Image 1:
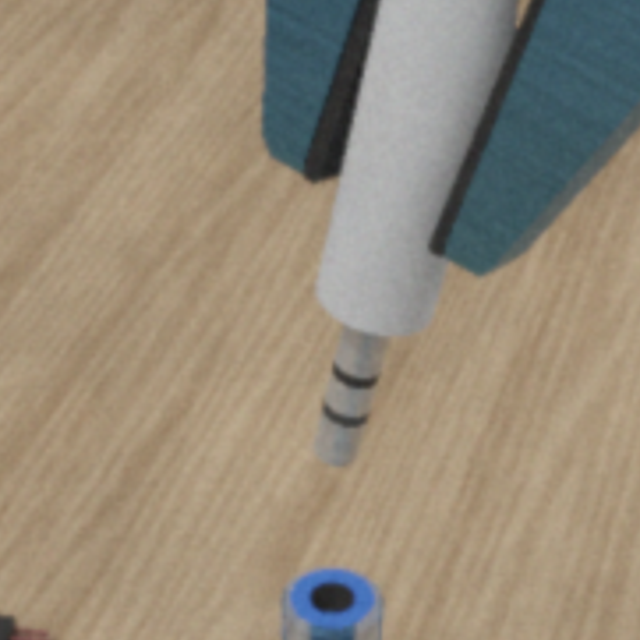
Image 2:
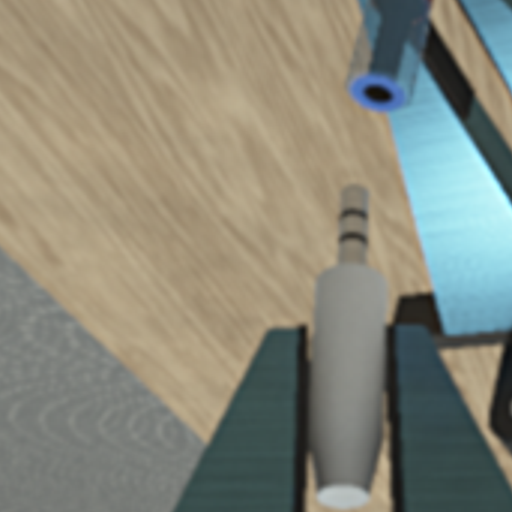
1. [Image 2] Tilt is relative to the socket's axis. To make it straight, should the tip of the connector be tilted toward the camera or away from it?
The tip should be tilted 7° toward the camera.

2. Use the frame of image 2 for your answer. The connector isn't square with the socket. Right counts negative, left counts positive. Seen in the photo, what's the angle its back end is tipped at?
-9°
